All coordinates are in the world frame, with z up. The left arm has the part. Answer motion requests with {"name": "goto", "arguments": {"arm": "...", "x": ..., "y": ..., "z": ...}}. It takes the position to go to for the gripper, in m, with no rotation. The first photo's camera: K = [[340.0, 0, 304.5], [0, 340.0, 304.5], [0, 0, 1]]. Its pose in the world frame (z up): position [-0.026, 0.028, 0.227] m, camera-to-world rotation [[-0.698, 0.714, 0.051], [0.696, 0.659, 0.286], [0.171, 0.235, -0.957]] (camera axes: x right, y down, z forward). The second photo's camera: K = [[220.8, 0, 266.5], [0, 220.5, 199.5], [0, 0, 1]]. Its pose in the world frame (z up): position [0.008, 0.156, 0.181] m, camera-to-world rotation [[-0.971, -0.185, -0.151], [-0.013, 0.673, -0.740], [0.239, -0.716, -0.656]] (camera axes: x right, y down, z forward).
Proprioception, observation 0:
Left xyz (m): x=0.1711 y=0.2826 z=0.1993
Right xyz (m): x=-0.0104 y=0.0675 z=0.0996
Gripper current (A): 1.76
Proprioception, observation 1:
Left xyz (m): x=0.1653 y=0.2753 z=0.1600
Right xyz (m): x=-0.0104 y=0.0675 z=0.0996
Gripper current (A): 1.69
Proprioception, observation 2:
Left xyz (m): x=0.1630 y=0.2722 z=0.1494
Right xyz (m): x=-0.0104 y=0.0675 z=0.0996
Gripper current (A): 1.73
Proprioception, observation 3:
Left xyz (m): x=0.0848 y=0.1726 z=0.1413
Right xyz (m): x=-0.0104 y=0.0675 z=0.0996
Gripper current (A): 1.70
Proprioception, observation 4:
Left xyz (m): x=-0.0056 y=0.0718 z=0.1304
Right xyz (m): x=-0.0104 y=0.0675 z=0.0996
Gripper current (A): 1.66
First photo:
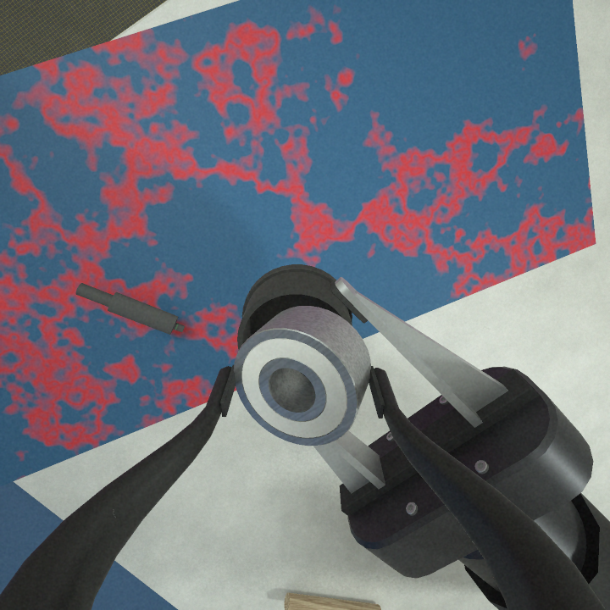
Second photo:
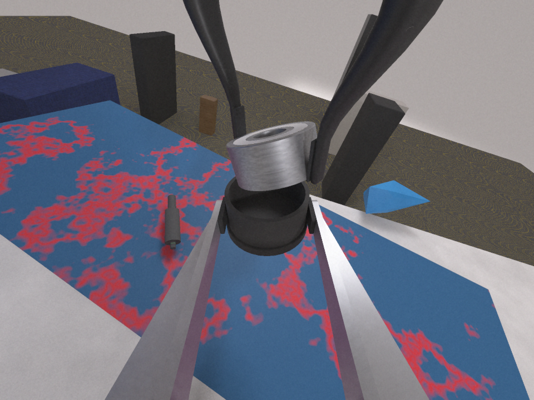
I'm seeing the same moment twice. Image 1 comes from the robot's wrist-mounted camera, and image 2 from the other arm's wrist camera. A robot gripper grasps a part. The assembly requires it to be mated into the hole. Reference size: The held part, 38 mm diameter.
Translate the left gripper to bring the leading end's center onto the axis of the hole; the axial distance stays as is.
{"name": "goto", "arguments": {"arm": "left", "x": -0.0005, "y": 0.0688, "z": 0.1292}}

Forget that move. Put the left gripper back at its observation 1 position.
{"name": "goto", "arguments": {"arm": "left", "x": 0.1653, "y": 0.2753, "z": 0.1600}}
